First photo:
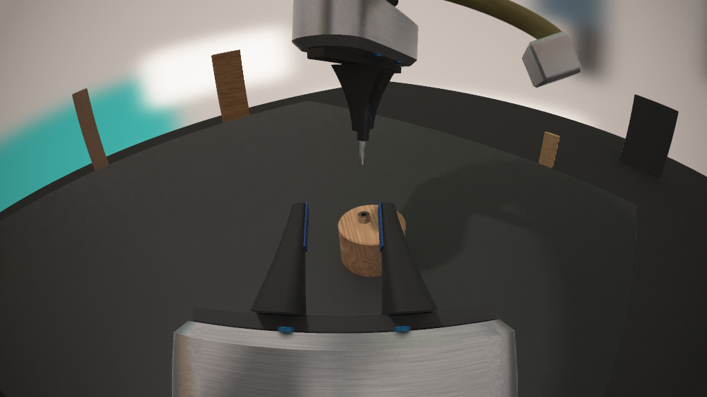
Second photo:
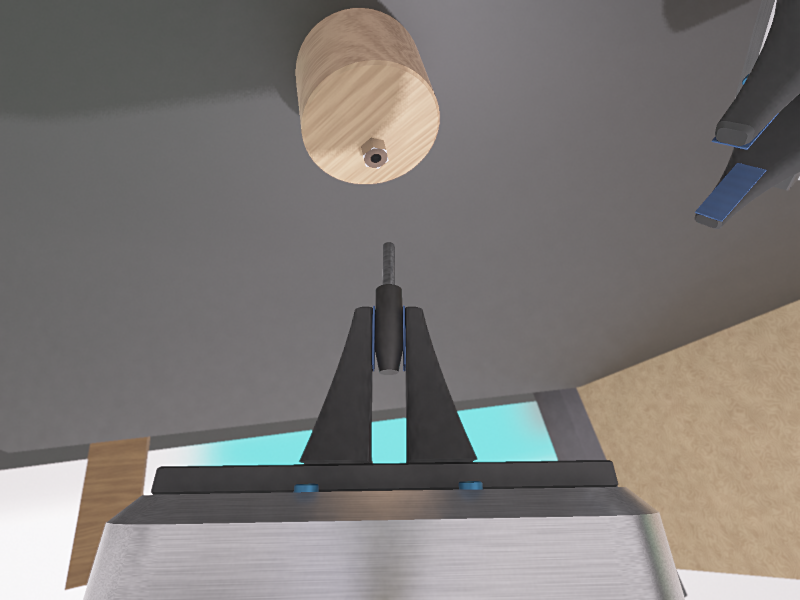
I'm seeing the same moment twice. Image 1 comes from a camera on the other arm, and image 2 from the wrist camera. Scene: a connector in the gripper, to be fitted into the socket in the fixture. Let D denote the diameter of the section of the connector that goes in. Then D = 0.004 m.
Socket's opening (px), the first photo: (363, 214)
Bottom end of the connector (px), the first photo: (361, 164)
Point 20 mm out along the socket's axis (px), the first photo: (362, 191)
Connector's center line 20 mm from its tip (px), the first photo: (362, 137)
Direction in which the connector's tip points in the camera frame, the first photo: [-0.03, 0.93, 0.37]
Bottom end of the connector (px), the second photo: (388, 244)
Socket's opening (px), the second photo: (375, 158)
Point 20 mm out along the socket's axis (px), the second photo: (384, 196)
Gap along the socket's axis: 40.5 mm
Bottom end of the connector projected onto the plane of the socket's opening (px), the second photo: (370, 161)
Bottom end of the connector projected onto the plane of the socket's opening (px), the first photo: (363, 212)
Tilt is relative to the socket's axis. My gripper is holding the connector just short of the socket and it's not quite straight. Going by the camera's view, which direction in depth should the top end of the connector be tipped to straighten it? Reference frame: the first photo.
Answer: Toward the camera
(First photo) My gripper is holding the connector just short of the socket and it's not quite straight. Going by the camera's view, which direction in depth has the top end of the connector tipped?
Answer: Away from the camera
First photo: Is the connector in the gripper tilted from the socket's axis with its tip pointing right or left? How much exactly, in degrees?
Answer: Left, 5°
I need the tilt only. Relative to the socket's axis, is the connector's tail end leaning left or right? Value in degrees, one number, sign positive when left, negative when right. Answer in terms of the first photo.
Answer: -5
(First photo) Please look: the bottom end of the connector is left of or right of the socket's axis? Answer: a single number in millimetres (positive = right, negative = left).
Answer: 0.2
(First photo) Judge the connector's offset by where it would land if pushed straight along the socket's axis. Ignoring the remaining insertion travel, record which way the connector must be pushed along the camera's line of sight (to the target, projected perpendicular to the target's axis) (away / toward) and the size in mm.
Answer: Toward, 2.5 mm
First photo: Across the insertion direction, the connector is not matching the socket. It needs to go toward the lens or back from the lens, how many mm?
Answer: Toward the lens, 2.5 mm.
